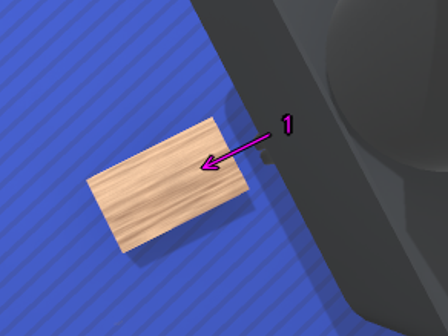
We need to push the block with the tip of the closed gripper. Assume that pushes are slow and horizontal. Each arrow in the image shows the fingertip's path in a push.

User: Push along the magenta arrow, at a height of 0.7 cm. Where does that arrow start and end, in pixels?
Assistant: From (268, 134) to (203, 167)

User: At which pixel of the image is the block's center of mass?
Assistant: (164, 187)

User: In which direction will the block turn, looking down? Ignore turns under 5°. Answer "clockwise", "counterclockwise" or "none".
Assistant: none
